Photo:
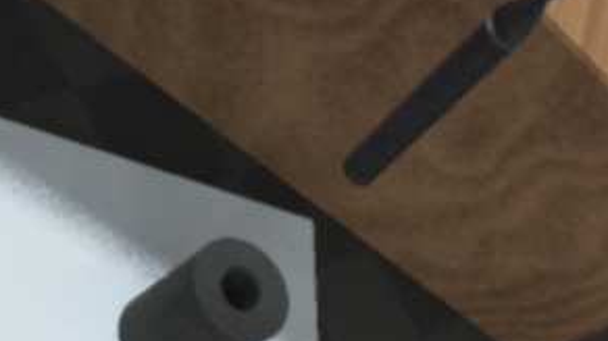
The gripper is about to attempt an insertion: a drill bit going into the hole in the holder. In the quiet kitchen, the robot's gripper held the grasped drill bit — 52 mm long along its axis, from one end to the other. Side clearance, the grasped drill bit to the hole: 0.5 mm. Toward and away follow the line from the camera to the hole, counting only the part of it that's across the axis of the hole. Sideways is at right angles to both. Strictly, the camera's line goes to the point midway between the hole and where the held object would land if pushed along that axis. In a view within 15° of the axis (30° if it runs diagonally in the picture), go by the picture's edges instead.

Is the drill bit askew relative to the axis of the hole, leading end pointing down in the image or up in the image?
down

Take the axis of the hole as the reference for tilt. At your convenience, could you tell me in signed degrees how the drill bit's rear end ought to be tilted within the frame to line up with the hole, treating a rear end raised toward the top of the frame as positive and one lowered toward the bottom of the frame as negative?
-6°

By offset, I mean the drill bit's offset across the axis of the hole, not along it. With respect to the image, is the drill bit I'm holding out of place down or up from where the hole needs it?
up

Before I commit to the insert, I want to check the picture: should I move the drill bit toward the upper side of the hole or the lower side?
Move it toward the lower side in the picture.

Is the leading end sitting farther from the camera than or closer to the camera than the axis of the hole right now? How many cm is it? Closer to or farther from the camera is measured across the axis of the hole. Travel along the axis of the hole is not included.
farther, 1.21 cm

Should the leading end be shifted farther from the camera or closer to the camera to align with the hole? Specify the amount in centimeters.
closer, 1.21 cm

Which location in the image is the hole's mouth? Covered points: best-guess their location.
(242, 289)

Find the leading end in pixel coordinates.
(355, 173)

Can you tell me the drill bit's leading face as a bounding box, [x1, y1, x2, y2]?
[340, 157, 369, 188]

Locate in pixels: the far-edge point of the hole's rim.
(256, 280)

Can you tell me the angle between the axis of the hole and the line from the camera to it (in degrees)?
39 deg

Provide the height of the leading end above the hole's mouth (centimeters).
1.07 cm

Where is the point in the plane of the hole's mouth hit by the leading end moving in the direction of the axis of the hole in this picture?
(296, 214)

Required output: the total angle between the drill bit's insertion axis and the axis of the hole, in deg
7 deg
